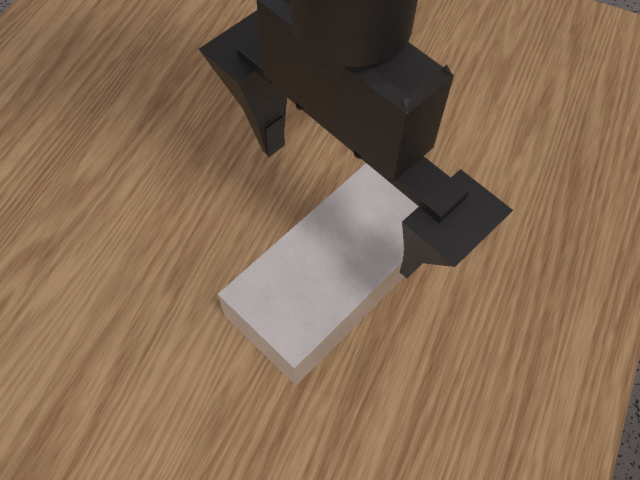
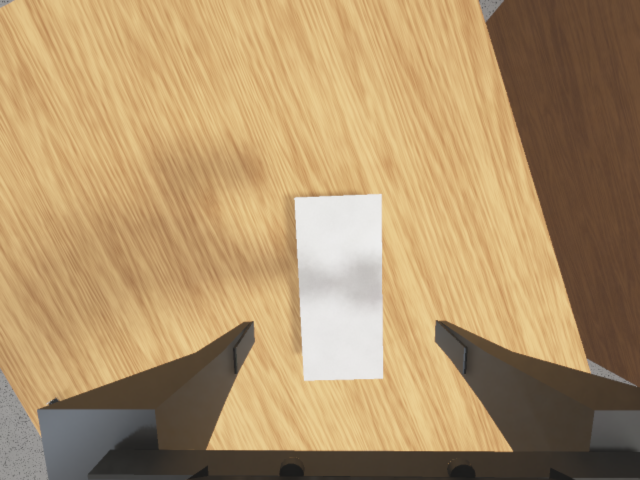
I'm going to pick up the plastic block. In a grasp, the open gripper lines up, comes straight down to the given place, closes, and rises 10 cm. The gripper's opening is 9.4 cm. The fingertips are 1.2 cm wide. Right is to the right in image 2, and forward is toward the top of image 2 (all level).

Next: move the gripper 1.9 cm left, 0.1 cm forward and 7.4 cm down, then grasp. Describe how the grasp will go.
A finger hits the plastic block on the way in.

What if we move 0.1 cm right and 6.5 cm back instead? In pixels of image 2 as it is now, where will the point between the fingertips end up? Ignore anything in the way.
(344, 442)

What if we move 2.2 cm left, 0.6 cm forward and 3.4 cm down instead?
(306, 296)
